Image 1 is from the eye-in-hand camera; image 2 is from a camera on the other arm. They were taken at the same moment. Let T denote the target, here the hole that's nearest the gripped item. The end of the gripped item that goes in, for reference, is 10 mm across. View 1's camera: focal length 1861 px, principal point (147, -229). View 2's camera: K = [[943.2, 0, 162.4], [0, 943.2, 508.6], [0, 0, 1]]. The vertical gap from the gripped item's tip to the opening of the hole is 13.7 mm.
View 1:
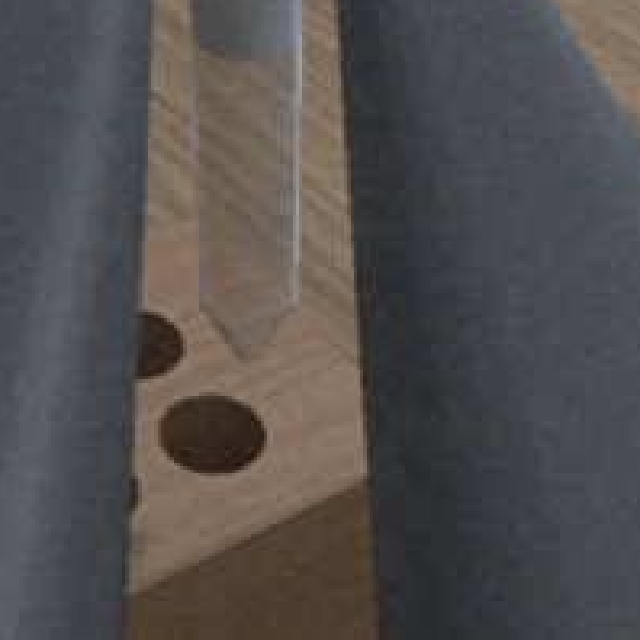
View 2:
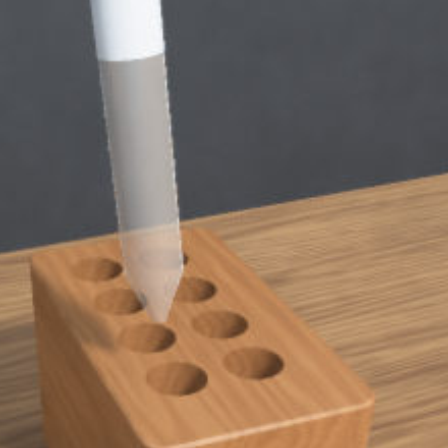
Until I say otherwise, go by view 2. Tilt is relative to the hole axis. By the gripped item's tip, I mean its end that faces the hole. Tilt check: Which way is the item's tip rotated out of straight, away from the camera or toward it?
The tip is rotated 5° toward the camera.

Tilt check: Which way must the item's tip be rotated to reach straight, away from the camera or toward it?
The tip must be rotated 5° away from the camera.

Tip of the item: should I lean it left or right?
Left.

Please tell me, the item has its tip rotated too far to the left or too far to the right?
Too far to the right.

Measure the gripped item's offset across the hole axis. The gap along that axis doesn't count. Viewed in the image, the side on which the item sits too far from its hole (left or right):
Left

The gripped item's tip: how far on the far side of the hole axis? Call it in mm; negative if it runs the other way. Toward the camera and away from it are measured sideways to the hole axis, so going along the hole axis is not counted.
-3
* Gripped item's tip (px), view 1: (248, 353)
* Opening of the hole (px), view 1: (211, 433)
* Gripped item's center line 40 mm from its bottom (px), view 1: (245, 53)
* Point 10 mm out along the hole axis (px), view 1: (215, 360)
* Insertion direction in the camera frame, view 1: [-0.03, 0.91, 0.41]
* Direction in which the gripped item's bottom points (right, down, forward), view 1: [0.04, 0.85, 0.52]
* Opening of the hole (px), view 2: (176, 378)
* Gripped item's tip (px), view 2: (159, 319)
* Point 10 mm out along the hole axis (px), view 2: (178, 331)
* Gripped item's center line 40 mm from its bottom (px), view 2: (133, 76)
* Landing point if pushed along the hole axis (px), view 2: (158, 385)
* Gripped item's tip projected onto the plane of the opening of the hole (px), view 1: (241, 454)
